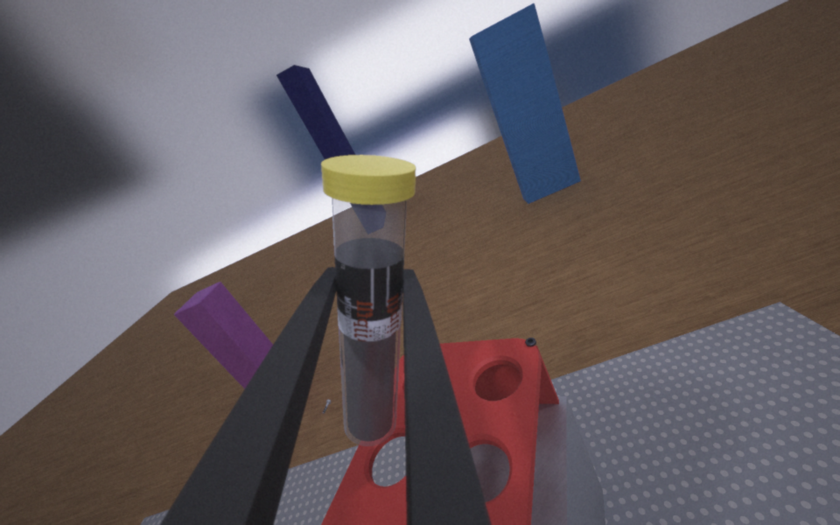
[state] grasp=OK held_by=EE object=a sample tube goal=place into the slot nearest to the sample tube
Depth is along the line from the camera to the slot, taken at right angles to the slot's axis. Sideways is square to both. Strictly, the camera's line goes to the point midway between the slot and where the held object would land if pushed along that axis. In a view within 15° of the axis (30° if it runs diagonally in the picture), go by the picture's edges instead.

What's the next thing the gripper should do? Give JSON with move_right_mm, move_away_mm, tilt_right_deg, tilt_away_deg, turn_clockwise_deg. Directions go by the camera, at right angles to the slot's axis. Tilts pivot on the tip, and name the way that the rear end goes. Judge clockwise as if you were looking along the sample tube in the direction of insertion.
{"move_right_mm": -2.2, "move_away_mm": -0.1, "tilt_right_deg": -22, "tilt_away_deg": 18, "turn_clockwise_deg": 0}
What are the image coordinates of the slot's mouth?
(390, 455)
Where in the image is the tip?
(370, 422)
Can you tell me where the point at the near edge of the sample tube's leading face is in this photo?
(381, 441)
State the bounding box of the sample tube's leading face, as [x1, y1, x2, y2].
[346, 403, 393, 445]
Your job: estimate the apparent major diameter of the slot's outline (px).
59
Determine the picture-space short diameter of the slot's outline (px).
40
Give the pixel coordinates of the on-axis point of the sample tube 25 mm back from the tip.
(370, 390)
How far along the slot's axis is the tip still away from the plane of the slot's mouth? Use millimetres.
28 mm
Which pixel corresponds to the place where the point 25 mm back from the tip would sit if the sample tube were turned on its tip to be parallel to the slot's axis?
(347, 393)
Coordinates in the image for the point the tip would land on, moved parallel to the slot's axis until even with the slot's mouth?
(393, 452)
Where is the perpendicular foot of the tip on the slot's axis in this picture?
(367, 425)
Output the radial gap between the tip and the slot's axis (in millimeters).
2
